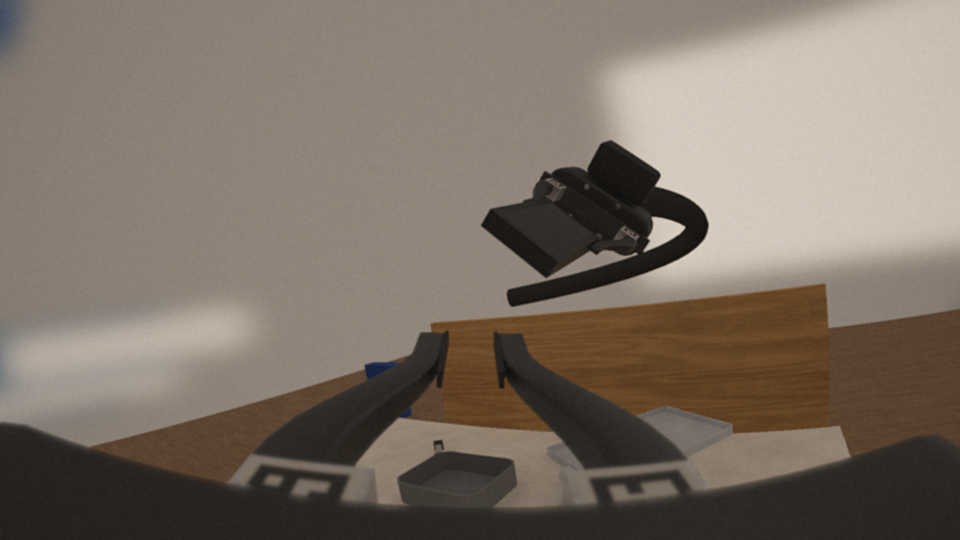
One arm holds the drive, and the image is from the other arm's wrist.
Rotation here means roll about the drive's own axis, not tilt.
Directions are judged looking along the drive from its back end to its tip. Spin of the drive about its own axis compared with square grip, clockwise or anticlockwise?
anticlockwise

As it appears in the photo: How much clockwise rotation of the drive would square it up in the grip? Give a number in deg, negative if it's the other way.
-3

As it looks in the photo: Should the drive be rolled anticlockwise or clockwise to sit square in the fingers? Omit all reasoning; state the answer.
anticlockwise
